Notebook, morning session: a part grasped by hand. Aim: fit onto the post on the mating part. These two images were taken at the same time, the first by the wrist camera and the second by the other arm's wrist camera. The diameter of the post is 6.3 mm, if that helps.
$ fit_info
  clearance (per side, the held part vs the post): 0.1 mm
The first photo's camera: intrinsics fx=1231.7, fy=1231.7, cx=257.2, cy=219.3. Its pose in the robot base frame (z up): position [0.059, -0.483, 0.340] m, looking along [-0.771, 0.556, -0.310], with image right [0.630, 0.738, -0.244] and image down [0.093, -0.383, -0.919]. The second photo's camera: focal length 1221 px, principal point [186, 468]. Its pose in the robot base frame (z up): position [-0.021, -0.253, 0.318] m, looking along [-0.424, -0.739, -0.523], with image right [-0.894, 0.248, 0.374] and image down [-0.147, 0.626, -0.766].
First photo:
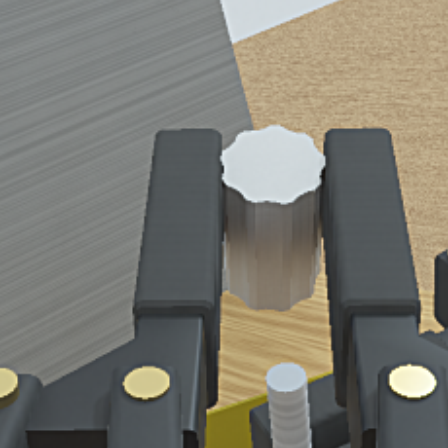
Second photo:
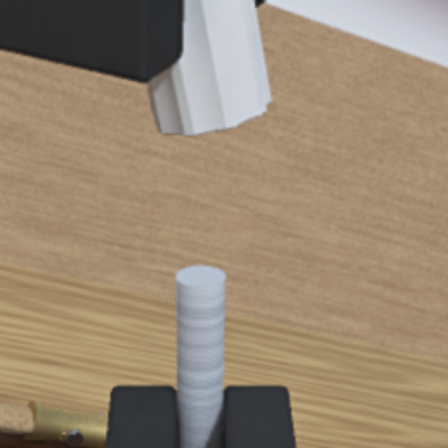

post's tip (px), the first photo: [286, 377]
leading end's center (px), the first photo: [271, 274]
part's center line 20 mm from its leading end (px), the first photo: [272, 184]
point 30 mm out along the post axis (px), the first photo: [272, 228]
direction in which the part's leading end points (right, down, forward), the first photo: [0.00, 0.64, 0.77]
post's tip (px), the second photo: [200, 276]
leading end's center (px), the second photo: [213, 116]
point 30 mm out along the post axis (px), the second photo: [202, 32]
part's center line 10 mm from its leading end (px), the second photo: [195, 29]
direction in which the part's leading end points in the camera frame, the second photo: [0.21, 0.83, 0.52]
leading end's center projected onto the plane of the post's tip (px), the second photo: [211, 275]
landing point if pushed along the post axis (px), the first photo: [280, 372]
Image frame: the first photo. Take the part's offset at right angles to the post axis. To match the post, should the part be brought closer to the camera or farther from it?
Closer
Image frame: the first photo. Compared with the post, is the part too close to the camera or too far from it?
Too far
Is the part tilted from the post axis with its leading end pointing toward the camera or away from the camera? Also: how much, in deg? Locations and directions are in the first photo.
away, 12 degrees
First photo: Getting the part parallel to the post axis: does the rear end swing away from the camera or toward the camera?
away
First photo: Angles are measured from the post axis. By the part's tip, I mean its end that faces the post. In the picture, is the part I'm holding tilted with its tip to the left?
Yes
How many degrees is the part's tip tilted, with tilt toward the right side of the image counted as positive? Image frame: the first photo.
-3°
